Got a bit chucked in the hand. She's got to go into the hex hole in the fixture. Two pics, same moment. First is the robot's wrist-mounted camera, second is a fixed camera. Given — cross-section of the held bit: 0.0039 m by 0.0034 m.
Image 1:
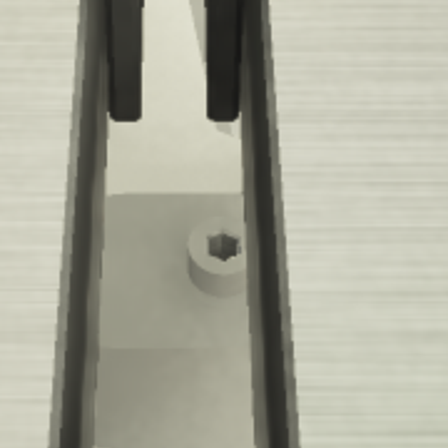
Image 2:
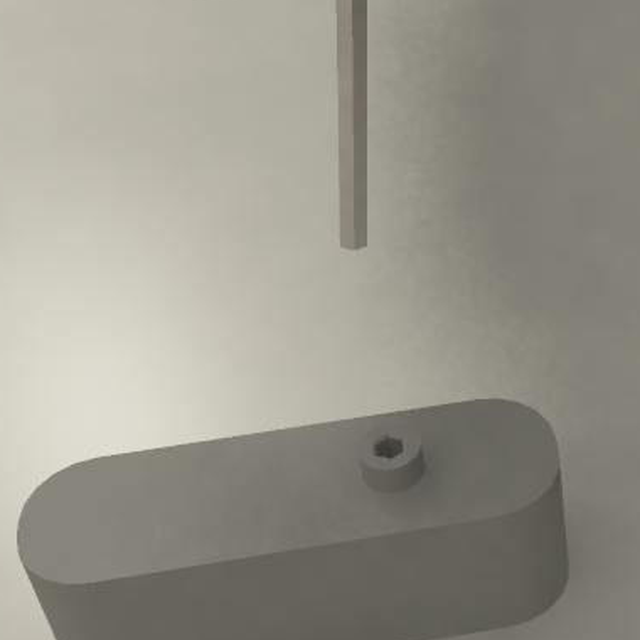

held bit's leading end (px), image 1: (232, 122)
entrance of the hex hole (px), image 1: (222, 244)
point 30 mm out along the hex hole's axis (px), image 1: (228, 83)
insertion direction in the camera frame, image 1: [0.00, 0.76, 0.64]
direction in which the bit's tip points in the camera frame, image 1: [0.14, 0.68, 0.72]
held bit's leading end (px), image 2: (353, 243)
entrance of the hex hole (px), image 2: (389, 446)
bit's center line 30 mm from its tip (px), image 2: (351, 27)
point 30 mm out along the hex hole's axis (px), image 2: (358, 282)
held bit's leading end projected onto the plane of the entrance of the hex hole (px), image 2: (385, 413)
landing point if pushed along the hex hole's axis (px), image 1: (225, 289)
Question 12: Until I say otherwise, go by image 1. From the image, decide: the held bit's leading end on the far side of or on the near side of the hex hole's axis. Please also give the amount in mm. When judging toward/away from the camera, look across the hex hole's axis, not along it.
near side, 6.4 mm
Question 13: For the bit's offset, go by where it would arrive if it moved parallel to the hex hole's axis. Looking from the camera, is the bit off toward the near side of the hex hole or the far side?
Near side
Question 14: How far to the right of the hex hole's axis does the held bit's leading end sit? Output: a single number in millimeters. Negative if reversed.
+0.5
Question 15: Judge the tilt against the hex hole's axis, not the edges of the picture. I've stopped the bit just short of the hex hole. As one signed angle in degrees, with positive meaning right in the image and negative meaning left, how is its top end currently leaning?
-8°
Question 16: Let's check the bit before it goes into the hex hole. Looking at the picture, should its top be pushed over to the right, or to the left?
Right
